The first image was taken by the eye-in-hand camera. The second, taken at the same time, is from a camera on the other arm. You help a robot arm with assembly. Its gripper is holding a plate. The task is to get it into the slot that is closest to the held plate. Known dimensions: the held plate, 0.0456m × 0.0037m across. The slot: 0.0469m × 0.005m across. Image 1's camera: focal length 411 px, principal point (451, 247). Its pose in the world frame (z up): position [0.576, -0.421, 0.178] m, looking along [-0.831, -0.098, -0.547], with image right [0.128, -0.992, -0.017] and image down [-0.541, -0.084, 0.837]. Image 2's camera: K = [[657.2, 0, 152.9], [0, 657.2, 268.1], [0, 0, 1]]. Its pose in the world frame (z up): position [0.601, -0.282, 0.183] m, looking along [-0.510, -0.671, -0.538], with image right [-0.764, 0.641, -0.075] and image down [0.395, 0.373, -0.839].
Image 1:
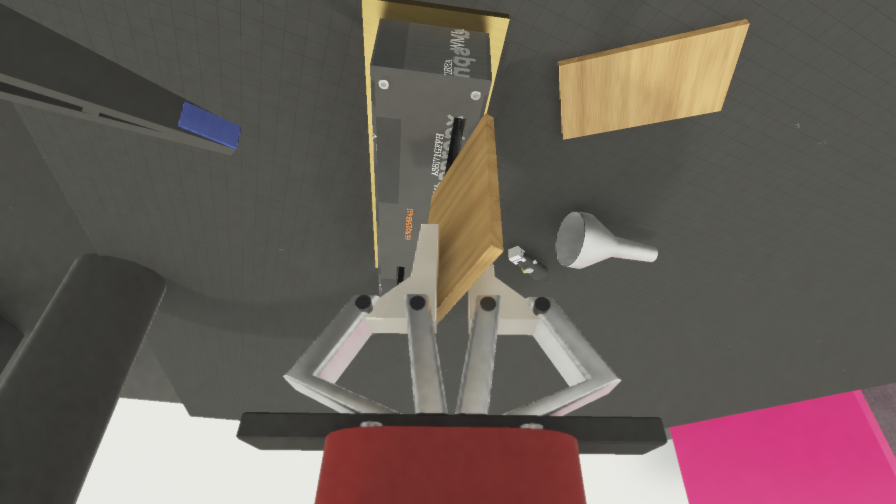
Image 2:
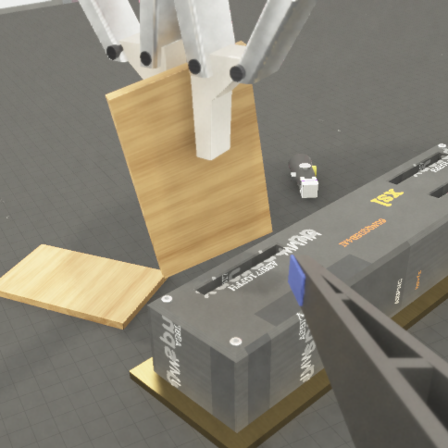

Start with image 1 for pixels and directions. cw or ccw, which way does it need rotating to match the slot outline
ccw
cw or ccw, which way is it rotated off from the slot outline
cw
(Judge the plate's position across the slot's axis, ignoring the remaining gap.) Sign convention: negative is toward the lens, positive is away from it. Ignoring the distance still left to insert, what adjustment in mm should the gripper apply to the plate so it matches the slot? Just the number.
11.5
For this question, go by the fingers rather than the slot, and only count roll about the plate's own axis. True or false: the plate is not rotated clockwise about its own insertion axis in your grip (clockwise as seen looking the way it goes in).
False
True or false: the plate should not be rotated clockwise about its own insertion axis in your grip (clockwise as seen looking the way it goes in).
True
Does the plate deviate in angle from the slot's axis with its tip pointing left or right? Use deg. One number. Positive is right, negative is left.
1
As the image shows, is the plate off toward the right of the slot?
Yes
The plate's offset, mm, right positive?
3.4 mm
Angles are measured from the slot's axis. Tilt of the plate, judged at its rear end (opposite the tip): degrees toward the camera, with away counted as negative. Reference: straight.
15°
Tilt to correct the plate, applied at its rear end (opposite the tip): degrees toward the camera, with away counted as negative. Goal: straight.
-15°
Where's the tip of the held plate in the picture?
(460, 159)
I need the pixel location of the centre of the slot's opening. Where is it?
(452, 159)
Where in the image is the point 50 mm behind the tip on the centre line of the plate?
(456, 234)
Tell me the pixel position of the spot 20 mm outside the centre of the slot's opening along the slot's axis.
(451, 192)
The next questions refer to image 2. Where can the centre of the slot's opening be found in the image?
(242, 267)
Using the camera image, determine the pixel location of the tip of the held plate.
(217, 252)
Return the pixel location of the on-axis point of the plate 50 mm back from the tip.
(193, 145)
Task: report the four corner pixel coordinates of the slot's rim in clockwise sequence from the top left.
(195, 288), (276, 243), (285, 247), (204, 294)
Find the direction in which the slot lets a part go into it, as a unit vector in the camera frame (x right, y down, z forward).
[0.07, 0.84, 0.54]
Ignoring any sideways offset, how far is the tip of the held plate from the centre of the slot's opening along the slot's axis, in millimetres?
11.5 mm
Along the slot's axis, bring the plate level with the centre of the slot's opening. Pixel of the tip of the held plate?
(217, 277)
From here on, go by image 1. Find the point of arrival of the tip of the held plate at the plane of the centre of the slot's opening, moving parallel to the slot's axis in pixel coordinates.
(460, 140)
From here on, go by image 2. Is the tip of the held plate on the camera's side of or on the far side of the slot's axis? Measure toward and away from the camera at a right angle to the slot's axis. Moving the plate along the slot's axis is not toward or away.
Camera's side
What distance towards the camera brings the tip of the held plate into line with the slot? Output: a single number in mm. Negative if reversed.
-7.0
